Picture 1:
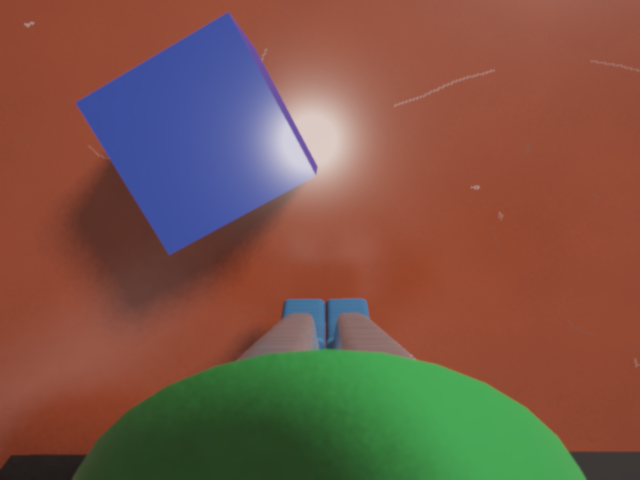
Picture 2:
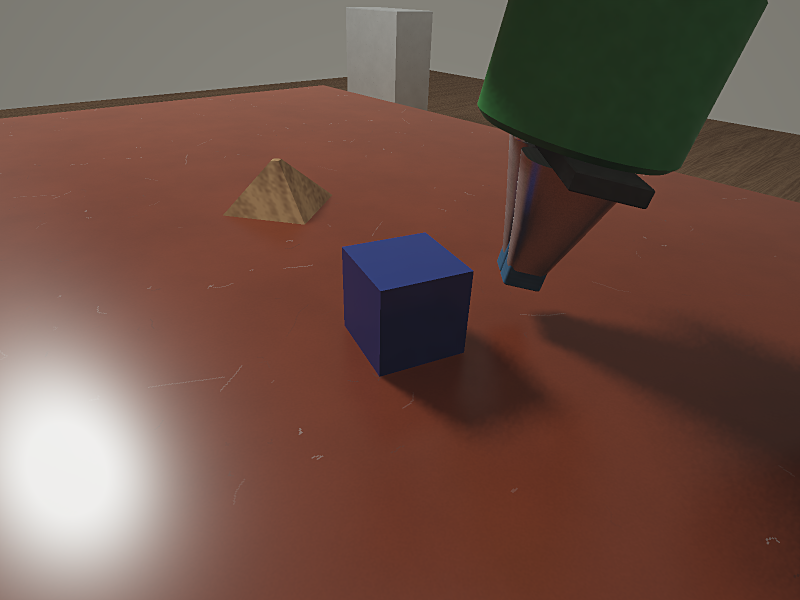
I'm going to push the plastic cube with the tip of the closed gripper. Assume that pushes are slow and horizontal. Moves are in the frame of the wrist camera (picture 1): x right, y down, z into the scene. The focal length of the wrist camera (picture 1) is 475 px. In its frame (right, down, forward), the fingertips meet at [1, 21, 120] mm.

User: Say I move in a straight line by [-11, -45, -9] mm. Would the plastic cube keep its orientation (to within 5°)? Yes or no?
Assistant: No

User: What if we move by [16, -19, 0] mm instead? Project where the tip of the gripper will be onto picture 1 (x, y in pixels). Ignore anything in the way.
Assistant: [388, 250]

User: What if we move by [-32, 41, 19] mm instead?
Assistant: [216, 453]

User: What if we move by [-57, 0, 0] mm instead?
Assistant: [101, 324]

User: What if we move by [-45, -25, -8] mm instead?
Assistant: [136, 225]

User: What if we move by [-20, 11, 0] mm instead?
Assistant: [245, 369]
